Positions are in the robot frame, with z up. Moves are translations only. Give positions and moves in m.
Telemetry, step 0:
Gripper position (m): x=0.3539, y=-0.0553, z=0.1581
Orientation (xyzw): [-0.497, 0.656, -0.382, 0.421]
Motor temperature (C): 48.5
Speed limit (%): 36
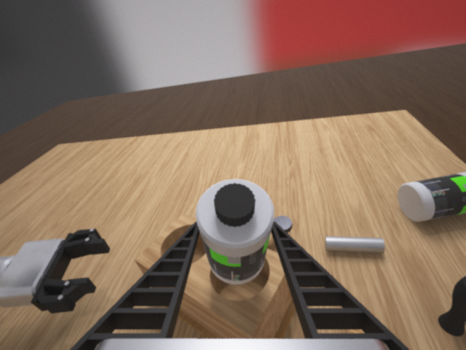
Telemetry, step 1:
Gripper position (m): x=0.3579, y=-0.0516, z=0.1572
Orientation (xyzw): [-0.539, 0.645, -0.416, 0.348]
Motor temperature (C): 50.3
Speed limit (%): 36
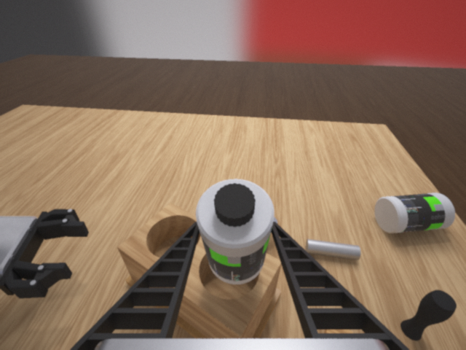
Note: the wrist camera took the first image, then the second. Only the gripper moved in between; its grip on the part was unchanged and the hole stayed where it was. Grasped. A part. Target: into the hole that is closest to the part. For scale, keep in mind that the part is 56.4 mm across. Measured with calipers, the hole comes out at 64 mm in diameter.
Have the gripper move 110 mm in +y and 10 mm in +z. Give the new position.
x=0.3579, y=0.0584, z=0.1672
